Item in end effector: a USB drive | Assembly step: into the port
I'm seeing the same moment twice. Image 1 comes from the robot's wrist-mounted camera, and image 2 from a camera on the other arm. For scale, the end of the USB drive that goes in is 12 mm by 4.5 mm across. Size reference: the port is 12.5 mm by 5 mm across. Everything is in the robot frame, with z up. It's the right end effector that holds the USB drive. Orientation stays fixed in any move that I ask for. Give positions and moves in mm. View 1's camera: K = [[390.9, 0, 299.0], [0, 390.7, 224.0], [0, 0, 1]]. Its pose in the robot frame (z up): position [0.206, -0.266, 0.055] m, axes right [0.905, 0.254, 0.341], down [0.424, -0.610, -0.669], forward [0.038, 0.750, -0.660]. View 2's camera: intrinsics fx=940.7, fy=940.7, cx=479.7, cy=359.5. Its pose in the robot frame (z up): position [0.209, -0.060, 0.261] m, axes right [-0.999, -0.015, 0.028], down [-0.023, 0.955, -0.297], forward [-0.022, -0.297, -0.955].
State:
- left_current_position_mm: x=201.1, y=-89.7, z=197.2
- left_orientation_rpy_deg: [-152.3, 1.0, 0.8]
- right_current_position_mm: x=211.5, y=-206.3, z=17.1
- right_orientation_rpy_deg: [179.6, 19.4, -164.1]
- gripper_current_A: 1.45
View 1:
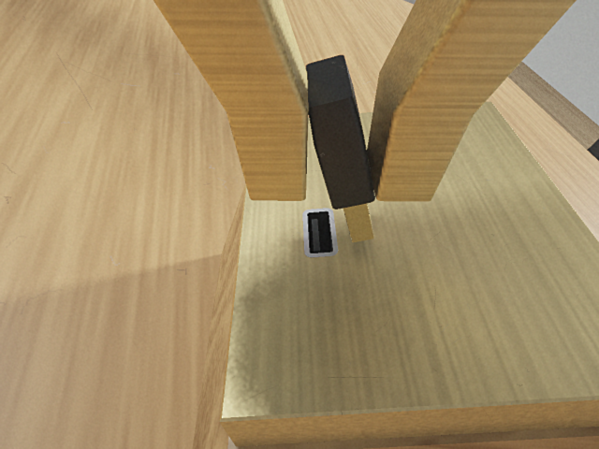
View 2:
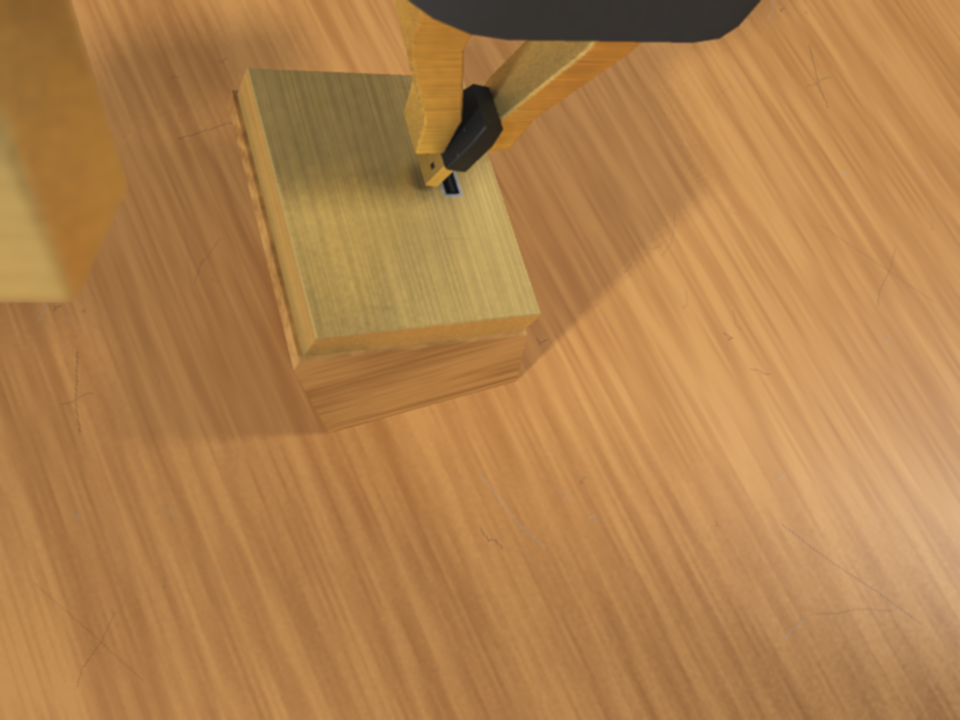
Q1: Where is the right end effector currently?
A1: x=211.5, y=-206.3, z=17.1
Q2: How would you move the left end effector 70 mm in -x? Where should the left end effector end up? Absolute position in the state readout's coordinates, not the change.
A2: x=131.1, y=-89.7, z=197.2
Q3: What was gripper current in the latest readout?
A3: 1.45 A
